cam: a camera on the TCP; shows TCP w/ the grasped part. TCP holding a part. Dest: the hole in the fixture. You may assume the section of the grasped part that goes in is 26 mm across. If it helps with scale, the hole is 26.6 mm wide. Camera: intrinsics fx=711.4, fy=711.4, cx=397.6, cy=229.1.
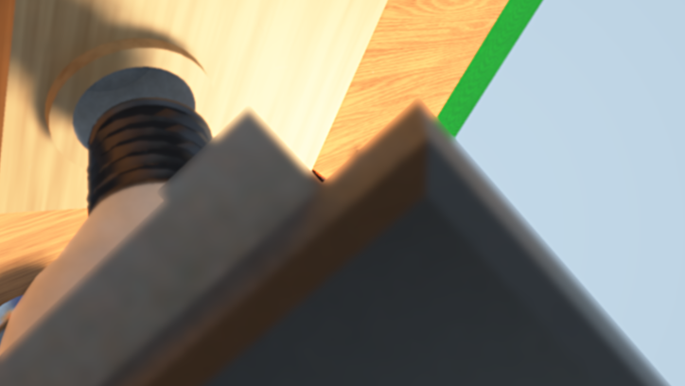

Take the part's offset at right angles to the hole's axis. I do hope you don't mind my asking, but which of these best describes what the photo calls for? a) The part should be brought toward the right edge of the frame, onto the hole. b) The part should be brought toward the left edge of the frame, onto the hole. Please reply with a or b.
b
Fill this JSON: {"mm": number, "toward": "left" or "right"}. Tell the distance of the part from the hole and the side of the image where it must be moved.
{"mm": 0.8, "toward": "left"}
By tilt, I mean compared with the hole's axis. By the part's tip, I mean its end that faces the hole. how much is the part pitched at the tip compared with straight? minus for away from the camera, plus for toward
-5.2°
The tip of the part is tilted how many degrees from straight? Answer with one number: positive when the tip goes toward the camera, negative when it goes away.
-5.2°
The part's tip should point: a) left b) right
a
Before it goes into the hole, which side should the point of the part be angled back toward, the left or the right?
It should be angled back toward the left.
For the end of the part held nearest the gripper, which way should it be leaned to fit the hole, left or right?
right
